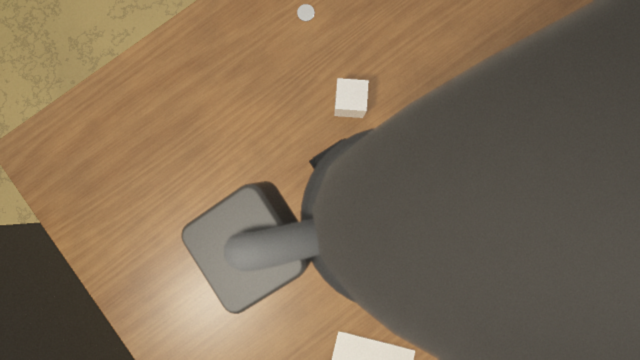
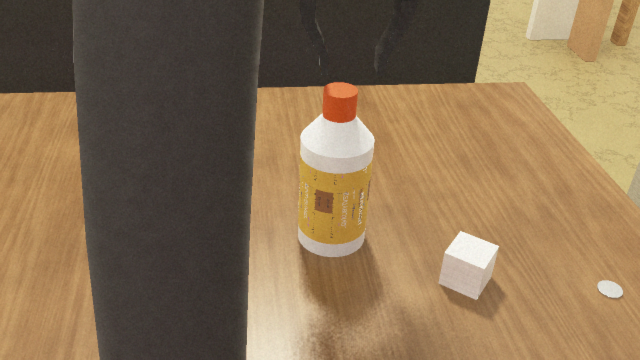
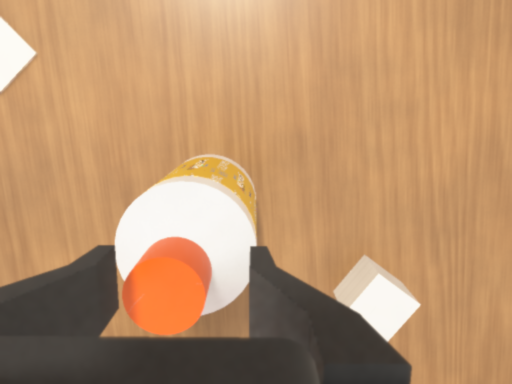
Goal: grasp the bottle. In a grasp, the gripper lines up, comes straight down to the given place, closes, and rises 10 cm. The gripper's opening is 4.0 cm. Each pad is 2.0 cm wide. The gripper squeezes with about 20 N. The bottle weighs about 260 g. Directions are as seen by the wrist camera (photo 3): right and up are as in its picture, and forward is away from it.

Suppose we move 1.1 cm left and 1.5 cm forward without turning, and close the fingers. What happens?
It's held firmly, and lifts cleanly.

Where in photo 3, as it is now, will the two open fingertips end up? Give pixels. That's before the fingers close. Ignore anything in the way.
(98, 269) and (216, 269)
